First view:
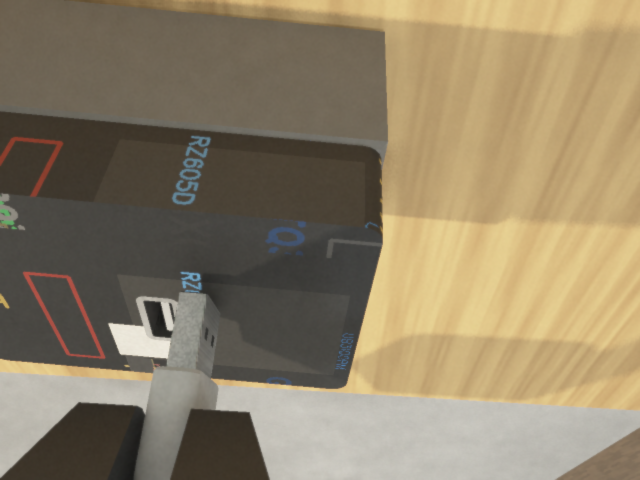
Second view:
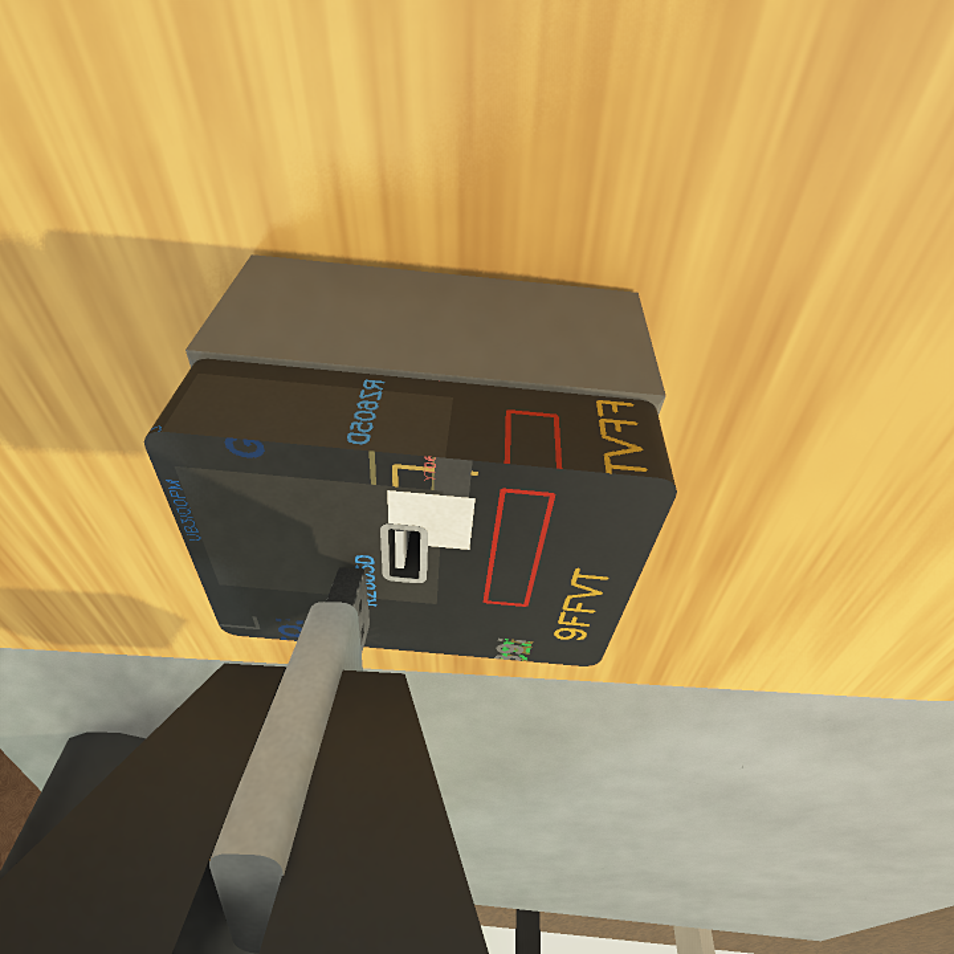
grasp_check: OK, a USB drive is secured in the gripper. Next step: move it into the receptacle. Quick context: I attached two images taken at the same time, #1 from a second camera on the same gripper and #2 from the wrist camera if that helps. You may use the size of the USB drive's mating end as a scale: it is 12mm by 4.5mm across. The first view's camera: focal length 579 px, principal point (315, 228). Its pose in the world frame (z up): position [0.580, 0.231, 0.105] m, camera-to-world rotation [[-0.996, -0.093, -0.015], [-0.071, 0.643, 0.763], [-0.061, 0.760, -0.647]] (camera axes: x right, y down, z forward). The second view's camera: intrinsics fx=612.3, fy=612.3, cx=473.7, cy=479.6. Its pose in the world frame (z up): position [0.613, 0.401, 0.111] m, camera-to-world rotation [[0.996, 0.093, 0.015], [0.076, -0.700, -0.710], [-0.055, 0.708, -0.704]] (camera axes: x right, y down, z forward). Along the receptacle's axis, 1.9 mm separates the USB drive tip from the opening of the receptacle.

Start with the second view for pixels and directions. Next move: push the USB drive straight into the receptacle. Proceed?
Not yet. Swing the USB drive's back end 2° to the right and 17° further from the camera, pivoting on its leading end. Roll it 4° clockwise, as seen from its back end. Move the USB drive 7 mm to the right and 11 mm nearer to the camera. Then push it straight in.

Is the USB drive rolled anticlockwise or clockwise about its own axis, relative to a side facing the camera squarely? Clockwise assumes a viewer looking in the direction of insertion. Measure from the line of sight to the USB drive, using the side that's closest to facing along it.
Anticlockwise
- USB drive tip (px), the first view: (201, 302)
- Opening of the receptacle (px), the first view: (161, 320)
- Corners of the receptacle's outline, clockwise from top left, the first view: (142, 299), (171, 302), (179, 338), (153, 336)
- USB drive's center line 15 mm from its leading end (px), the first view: (185, 396)
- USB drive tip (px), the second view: (354, 596)
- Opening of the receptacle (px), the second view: (404, 554)
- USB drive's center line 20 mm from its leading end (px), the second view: (326, 687)
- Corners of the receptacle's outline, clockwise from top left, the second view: (387, 528), (420, 531), (419, 579), (389, 576)
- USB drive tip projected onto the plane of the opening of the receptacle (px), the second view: (356, 587)
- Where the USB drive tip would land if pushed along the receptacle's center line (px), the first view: (203, 292)

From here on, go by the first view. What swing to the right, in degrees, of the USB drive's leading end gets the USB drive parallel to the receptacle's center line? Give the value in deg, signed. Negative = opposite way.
4

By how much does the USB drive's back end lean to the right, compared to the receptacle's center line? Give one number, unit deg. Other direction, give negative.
4
